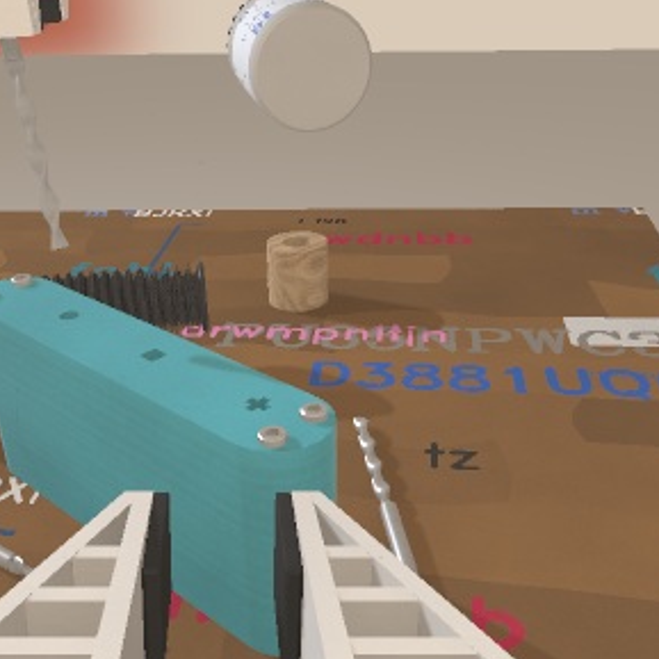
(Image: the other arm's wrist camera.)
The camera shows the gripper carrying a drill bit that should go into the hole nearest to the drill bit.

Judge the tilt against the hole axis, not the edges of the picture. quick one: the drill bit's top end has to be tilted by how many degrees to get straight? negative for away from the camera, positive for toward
+22°
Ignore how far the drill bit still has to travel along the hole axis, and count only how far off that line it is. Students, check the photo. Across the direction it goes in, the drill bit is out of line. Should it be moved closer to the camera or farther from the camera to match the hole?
Farther
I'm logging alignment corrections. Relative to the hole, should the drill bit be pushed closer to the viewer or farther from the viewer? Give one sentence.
It should be pushed farther from the viewer.
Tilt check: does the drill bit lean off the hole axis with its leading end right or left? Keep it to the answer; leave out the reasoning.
Right
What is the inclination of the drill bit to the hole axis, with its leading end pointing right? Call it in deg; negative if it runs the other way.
4
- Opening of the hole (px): (69, 315)
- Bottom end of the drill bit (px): (60, 248)
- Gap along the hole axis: 15.2 mm
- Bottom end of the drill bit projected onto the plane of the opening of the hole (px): (73, 321)
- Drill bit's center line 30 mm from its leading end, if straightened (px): (32, 83)
